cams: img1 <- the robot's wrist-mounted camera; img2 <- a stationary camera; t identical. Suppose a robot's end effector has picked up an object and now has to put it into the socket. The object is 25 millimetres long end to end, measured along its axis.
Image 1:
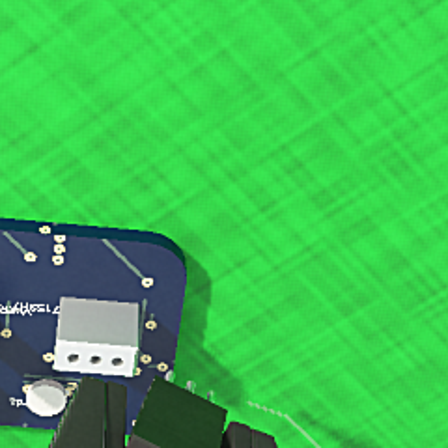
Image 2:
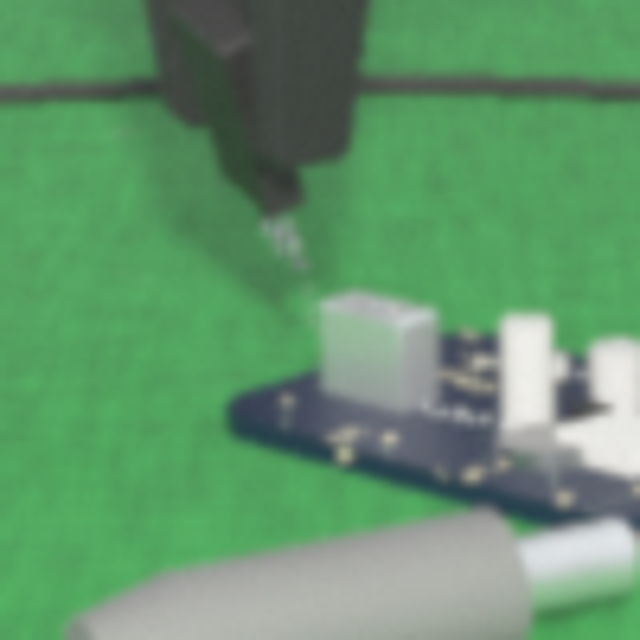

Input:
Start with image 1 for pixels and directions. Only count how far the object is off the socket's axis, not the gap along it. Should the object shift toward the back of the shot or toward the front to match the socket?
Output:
Toward the front
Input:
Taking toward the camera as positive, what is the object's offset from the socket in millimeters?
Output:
-0.7 mm
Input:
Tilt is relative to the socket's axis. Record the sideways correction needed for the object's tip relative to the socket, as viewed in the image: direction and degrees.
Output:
Left, 7°
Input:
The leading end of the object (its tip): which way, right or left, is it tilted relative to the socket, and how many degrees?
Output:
Right, 7°
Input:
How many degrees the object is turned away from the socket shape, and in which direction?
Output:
17° clockwise
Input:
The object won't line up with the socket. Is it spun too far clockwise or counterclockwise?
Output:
It's spun 17° too far clockwise.
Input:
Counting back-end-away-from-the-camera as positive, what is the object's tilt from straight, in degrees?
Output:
-25 degrees
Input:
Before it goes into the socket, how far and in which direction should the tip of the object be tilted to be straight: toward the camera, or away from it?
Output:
25° toward the camera
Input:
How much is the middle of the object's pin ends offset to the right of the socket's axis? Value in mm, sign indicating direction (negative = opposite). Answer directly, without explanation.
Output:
10.9
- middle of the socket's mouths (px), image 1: [95, 361]
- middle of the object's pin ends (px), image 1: [191, 385]
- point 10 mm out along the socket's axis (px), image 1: [91, 427]
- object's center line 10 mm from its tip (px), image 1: [181, 416]
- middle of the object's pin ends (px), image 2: [282, 251]
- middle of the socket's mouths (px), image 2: [378, 305]
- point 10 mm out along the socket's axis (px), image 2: [374, 188]
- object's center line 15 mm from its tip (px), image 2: [241, 112]
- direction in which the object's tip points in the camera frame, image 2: [0.13, 0.74, 0.66]
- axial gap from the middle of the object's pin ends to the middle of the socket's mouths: 2.7 mm
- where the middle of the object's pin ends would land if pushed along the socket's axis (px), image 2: [284, 283]
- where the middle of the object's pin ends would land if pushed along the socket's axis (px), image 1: [190, 367]
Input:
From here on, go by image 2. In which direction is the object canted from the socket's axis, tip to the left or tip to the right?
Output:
right
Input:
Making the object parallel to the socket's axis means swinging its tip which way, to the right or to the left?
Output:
left
